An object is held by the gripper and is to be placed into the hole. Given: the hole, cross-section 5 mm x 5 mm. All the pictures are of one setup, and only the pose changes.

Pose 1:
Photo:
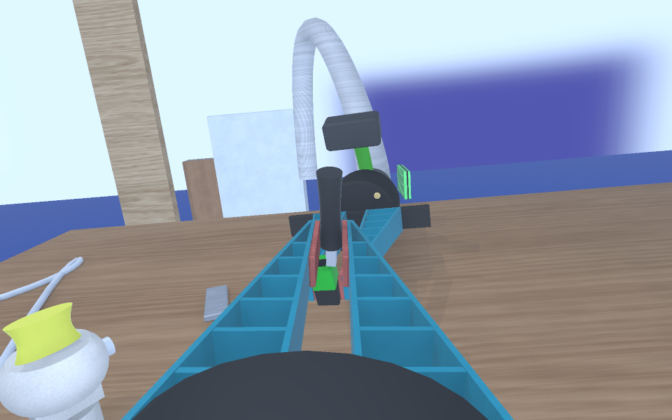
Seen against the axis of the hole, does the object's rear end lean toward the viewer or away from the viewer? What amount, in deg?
3.5° toward
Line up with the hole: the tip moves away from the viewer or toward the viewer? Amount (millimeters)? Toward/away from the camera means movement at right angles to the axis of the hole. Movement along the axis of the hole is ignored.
3 mm away

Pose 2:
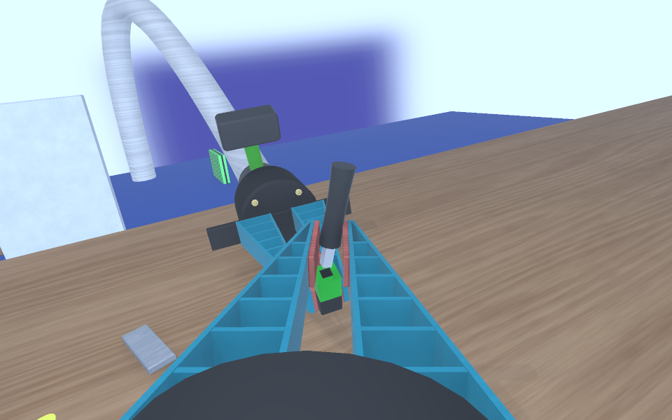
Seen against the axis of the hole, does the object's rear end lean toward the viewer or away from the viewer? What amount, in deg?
13.7° away
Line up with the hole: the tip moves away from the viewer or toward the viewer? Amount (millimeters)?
0 mm

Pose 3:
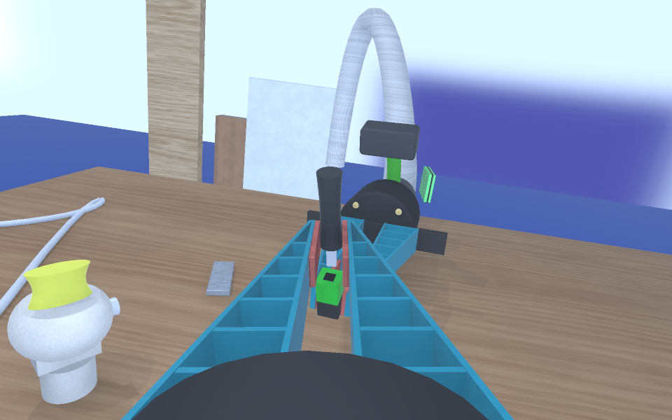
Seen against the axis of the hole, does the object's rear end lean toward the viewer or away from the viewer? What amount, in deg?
0.0°
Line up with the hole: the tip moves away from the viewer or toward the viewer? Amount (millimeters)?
0 mm

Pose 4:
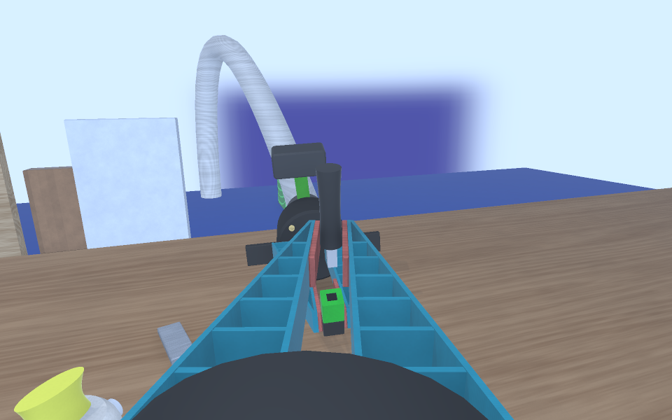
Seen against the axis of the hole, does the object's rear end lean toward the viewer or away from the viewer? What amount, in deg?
3.8° away
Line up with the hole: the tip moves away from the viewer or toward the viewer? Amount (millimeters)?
6 mm away

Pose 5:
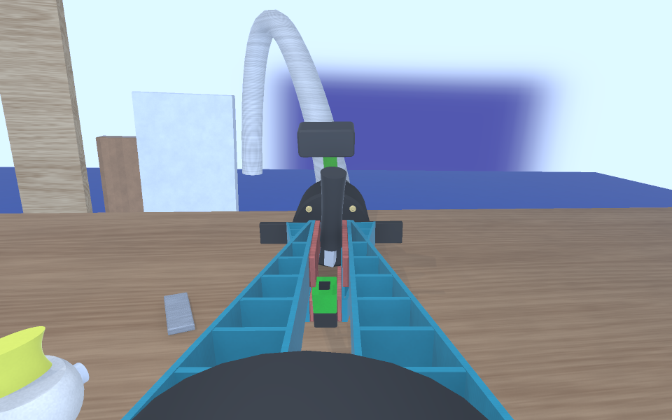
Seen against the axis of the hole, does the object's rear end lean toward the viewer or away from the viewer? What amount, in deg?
0.3° toward
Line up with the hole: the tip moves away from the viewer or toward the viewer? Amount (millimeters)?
7 mm toward
